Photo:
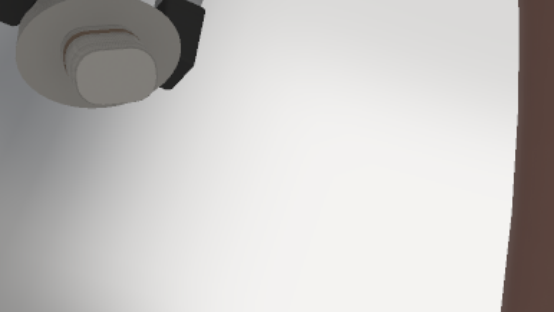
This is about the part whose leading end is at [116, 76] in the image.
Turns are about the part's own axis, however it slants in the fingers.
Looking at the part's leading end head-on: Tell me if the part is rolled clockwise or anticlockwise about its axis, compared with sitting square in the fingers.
Anticlockwise
